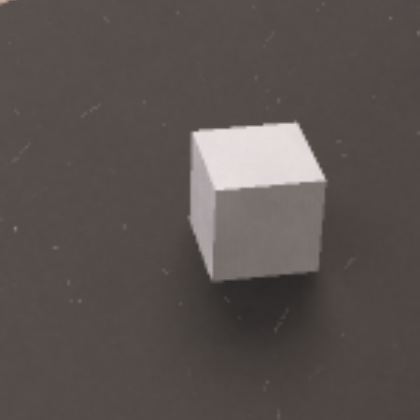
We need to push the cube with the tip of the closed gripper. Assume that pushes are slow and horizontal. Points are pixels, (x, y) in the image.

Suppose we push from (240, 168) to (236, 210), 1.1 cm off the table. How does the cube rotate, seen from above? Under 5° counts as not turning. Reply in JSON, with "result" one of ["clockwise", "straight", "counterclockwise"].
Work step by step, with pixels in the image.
In the image, it goes mostly down.
The center of mass is at (254, 200). Projected to the push's height, it's at (253, 222).
The push's line passes left of the center of mass.
Pushing down, left of the center of mass, turns it counterclockwise.
Answer: {"result": "counterclockwise"}
